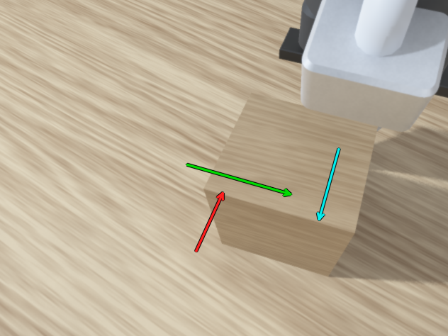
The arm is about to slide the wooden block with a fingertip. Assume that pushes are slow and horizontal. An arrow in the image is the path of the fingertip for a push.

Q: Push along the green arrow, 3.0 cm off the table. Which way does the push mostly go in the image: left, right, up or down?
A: right

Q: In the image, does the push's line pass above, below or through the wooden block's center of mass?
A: Through it

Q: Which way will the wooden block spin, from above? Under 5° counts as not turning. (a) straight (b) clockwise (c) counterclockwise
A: a
